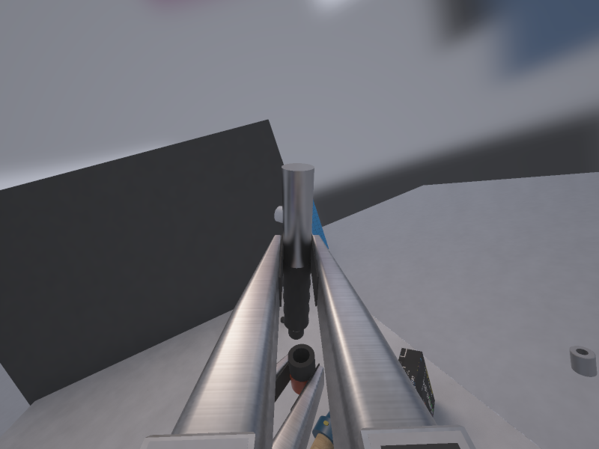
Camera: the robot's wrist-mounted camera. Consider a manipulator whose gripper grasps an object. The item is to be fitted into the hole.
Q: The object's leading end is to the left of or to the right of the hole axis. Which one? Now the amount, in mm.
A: 1.6 mm left
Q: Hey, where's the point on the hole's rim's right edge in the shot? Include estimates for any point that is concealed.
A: (309, 354)
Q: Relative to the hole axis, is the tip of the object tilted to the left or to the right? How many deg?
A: 5° left
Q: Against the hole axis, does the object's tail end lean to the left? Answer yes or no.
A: no
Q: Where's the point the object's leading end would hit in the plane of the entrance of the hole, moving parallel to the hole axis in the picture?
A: (298, 355)
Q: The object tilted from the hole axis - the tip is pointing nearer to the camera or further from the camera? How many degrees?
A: 7° further
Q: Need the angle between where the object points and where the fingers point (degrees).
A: 90
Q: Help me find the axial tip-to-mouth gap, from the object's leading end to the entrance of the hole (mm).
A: 17.4
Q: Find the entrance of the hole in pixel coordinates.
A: (301, 355)
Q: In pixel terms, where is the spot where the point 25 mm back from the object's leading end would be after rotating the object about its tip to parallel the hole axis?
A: (292, 297)
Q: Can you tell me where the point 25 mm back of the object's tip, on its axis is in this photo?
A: (296, 301)
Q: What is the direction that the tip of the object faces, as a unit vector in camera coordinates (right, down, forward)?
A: [-0.01, 0.89, 0.46]
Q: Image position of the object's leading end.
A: (296, 333)
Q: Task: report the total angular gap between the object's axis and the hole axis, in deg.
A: 9
